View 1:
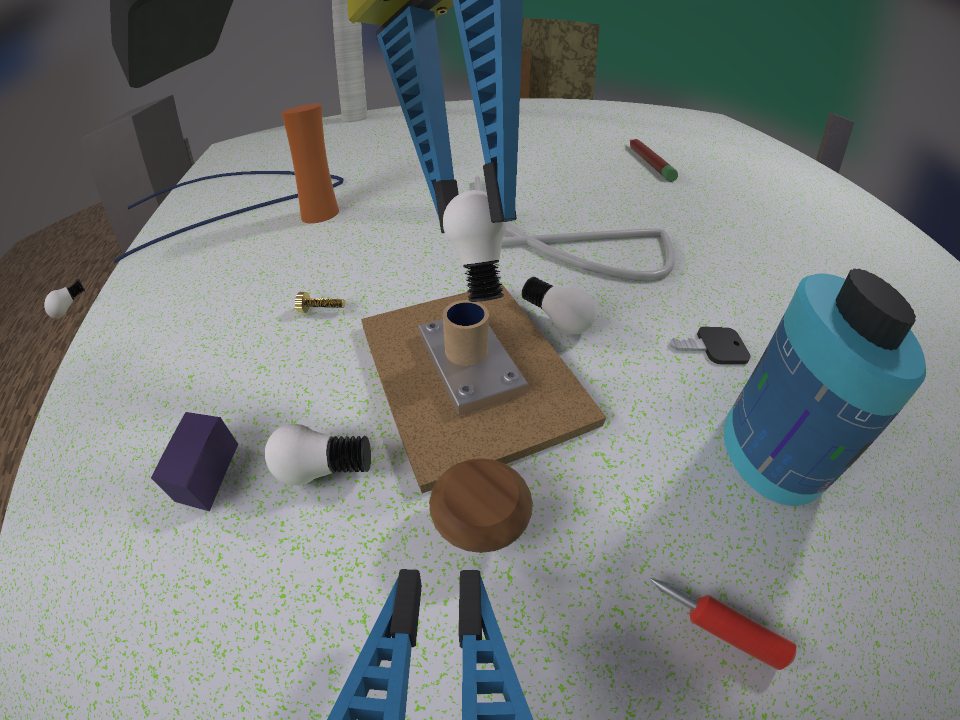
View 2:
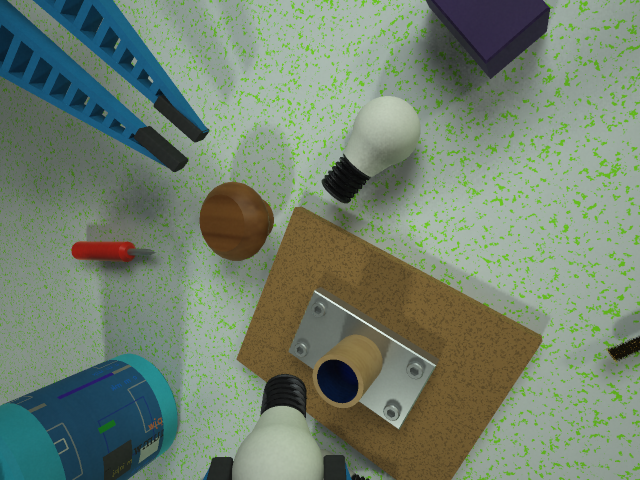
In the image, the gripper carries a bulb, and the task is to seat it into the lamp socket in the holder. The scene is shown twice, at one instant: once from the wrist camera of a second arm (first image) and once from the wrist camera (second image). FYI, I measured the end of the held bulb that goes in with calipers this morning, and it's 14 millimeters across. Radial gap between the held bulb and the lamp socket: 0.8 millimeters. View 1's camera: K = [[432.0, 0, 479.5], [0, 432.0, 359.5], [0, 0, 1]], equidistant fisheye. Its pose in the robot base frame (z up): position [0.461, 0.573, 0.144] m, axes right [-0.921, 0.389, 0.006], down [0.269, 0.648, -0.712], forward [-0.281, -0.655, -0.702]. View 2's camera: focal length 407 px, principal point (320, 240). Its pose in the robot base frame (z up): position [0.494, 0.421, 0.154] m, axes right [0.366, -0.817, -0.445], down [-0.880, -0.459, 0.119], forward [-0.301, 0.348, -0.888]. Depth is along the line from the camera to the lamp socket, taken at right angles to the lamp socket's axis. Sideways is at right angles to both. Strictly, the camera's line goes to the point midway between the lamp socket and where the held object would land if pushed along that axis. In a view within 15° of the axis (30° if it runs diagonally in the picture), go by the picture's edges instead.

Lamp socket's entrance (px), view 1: (465, 313)
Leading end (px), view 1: (486, 298)
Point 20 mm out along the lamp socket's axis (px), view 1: (464, 273)
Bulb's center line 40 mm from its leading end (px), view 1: (470, 193)
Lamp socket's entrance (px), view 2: (337, 381)
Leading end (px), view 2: (285, 389)
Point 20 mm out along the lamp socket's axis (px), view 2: (310, 409)
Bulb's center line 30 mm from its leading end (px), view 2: (278, 474)
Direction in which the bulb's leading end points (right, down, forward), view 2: [-0.02, -0.38, 0.92]
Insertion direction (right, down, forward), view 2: [0.44, -0.12, 0.89]
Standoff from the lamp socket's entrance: 0.0143 m
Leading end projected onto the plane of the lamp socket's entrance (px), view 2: (306, 371)
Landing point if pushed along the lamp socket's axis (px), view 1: (485, 327)
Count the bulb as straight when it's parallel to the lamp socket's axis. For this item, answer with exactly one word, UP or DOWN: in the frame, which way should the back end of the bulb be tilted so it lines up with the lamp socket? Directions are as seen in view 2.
UP
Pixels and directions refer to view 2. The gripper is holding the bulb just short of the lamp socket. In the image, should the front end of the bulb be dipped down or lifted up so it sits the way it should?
down
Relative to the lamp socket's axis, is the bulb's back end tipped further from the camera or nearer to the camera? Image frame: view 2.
Nearer
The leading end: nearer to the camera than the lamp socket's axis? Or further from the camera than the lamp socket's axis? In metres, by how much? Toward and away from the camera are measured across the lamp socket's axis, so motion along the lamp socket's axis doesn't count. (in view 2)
Further, 0.0073 m
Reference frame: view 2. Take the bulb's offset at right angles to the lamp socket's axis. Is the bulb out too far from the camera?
Yes
